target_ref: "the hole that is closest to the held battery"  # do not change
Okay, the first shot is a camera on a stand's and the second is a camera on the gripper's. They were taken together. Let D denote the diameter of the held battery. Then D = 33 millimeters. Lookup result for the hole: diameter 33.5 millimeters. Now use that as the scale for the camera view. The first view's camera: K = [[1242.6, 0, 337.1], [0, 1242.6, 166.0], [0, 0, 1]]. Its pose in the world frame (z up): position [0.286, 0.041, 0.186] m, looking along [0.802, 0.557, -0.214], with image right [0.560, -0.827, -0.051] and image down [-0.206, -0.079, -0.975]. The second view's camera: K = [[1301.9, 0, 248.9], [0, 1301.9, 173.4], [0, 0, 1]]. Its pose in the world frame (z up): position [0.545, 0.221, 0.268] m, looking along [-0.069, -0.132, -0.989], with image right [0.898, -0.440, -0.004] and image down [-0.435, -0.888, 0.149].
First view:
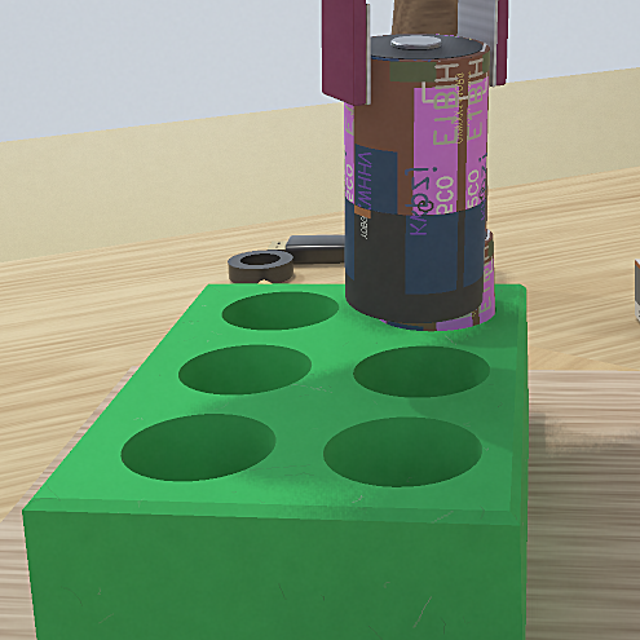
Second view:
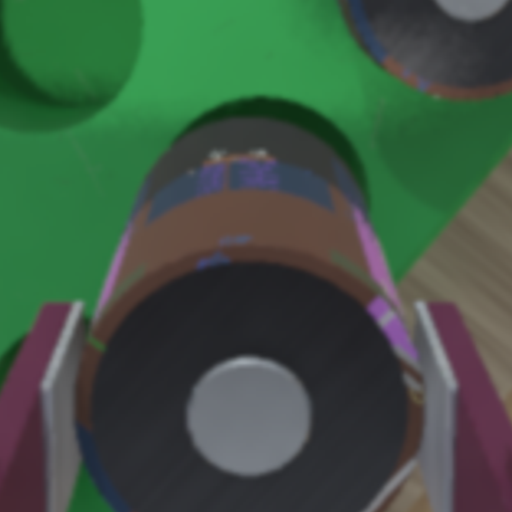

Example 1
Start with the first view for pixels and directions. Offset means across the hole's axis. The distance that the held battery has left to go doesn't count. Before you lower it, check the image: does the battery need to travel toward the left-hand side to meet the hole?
No

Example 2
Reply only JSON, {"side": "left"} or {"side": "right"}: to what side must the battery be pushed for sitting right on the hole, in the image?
{"side": "right"}

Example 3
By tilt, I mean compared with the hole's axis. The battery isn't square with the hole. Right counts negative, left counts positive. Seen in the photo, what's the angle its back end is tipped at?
-3°

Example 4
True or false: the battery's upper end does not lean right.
false

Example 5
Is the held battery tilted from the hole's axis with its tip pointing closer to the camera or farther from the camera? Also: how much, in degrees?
Farther, 4°

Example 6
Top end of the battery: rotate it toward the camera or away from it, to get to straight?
Away

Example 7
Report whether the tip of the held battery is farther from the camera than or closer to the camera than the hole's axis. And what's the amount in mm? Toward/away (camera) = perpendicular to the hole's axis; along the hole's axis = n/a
Closer, 1.6 mm

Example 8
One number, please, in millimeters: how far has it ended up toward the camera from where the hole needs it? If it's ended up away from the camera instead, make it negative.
+1.6 mm
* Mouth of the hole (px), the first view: (421, 370)
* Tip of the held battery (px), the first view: (413, 296)
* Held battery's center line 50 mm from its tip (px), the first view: (416, 93)
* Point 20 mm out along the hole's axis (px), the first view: (418, 292)
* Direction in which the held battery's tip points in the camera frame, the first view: [0.01, 0.96, 0.28]
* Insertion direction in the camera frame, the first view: [0.05, 0.98, 0.21]
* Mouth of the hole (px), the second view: (261, 204)
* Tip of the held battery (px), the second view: (249, 233)
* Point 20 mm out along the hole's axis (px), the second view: (262, 229)
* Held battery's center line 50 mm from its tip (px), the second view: (249, 369)
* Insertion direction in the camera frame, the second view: [0.00, -0.15, 0.99]
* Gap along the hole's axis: 19.4 mm
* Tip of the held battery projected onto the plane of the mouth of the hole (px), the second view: (249, 209)
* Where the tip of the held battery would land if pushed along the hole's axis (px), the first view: (416, 373)

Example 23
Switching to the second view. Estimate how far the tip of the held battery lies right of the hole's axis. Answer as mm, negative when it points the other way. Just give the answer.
-1.8

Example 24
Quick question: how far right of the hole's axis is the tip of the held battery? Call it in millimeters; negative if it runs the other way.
-1.8
